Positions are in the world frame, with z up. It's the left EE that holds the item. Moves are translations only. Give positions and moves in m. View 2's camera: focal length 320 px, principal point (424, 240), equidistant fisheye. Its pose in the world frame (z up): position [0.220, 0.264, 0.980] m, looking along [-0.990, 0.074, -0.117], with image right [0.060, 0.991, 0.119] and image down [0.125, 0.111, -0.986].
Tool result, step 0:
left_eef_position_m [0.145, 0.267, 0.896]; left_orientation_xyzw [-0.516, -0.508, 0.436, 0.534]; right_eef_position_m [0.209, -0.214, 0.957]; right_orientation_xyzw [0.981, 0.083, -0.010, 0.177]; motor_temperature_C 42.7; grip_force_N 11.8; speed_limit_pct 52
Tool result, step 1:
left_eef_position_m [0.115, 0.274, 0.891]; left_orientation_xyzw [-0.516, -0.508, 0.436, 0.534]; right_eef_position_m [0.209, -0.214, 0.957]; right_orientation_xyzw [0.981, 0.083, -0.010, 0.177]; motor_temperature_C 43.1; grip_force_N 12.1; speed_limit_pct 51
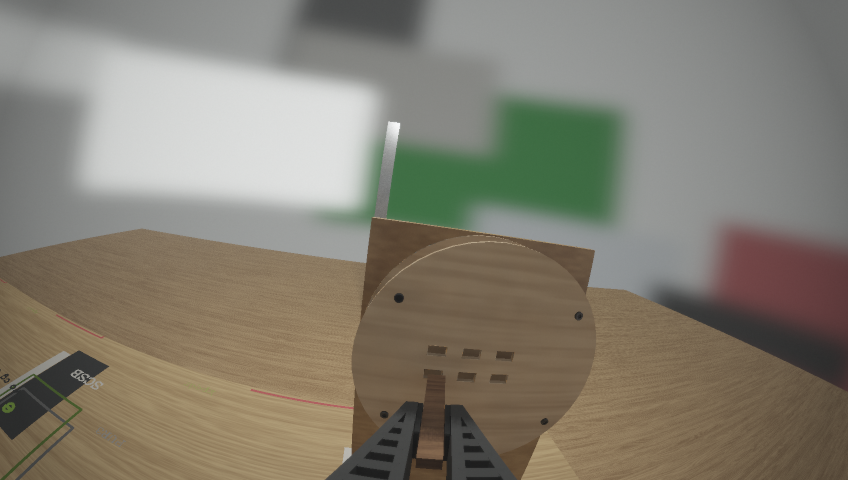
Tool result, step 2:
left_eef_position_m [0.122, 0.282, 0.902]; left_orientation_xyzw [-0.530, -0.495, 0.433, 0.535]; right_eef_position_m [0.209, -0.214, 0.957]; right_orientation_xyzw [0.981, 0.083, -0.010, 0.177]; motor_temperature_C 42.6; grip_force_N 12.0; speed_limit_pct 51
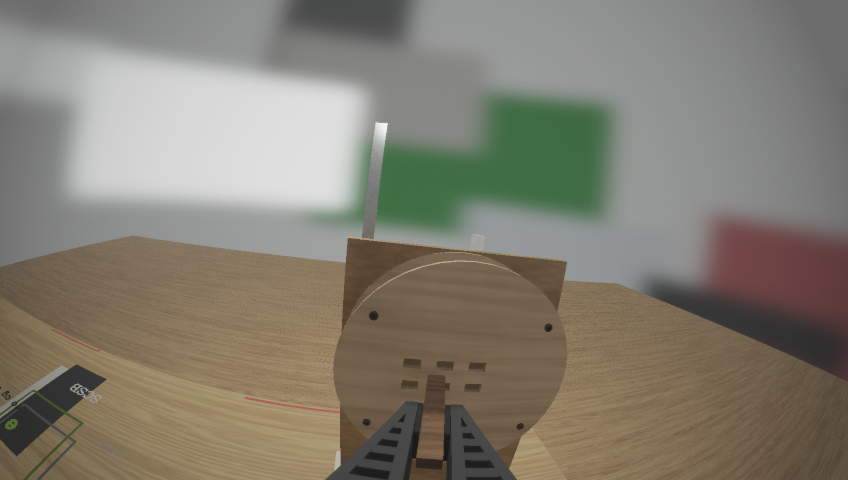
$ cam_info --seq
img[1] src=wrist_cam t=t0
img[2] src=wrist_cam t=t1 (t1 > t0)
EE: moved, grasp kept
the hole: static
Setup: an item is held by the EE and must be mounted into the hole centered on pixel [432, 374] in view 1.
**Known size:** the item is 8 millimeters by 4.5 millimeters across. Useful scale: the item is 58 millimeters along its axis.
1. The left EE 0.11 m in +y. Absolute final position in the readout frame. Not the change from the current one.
[0.122, 0.392, 0.902]
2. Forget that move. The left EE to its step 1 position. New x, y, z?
[0.115, 0.274, 0.891]
